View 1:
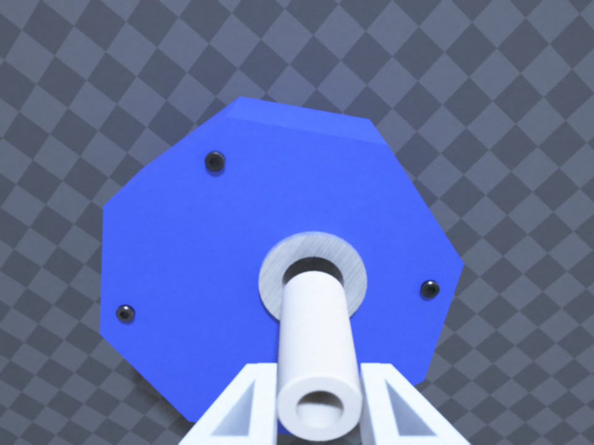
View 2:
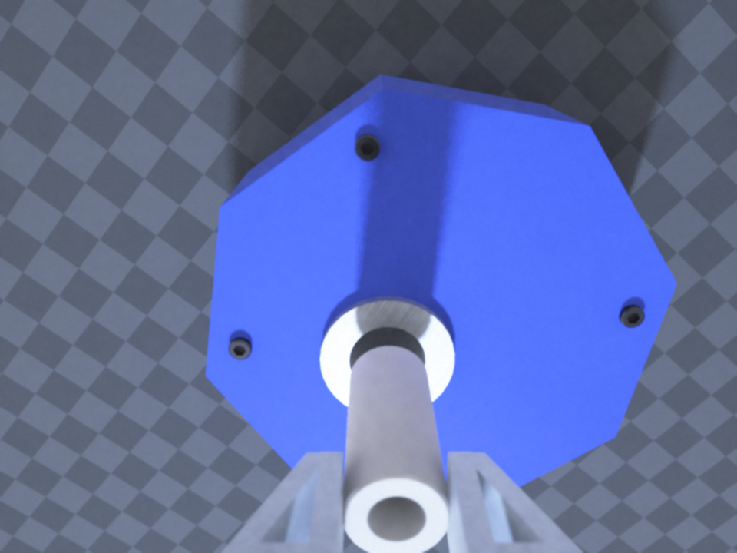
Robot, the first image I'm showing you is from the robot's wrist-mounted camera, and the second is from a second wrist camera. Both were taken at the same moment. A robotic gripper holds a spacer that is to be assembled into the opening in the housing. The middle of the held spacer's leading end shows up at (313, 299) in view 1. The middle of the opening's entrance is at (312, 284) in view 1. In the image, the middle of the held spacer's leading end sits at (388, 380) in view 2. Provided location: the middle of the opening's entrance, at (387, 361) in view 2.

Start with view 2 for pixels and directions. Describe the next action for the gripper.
It's lined up and straight, so push it straight in.
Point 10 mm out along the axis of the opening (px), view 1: (314, 309)
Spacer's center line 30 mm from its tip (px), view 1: (319, 405)
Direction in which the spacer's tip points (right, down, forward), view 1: [0.00, -0.38, 0.92]
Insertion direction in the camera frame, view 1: [0.00, -0.38, 0.92]
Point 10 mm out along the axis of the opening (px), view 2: (389, 393)
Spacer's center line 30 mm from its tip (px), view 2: (396, 514)
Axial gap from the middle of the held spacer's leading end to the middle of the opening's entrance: 6 mm
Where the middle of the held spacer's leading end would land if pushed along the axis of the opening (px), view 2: (387, 361)
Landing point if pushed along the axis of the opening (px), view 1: (312, 284)
